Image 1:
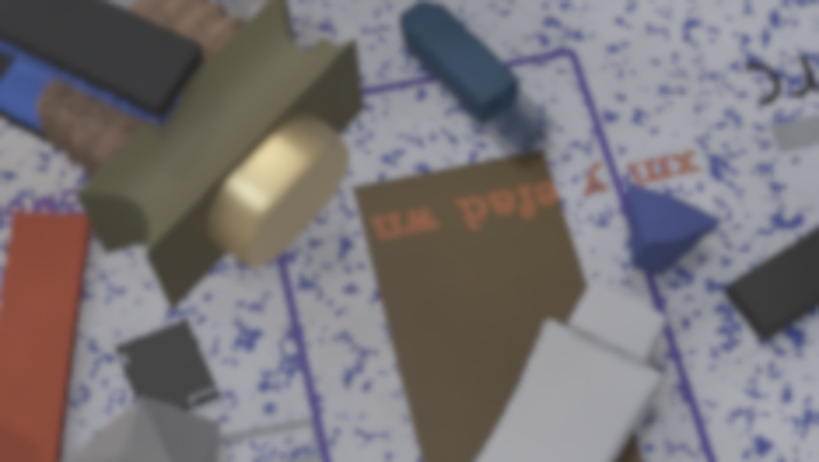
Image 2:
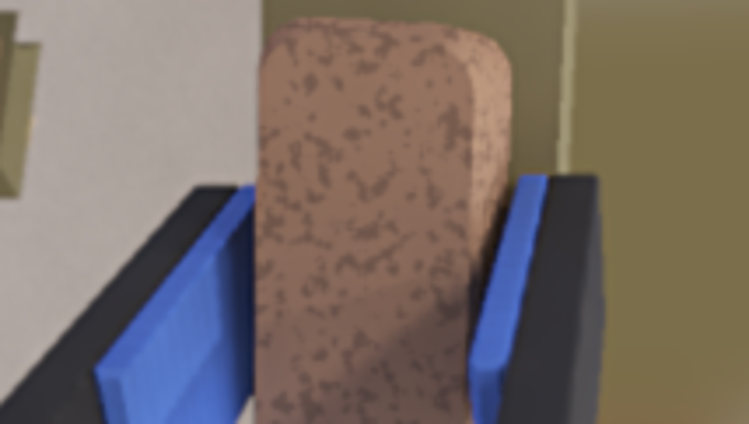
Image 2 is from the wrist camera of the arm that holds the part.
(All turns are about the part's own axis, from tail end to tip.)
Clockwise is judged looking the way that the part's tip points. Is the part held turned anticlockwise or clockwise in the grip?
clockwise
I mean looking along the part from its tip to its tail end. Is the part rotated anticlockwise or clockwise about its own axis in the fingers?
anticlockwise
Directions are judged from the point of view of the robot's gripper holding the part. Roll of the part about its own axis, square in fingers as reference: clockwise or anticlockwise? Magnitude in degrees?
5° clockwise
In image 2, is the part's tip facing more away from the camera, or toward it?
away
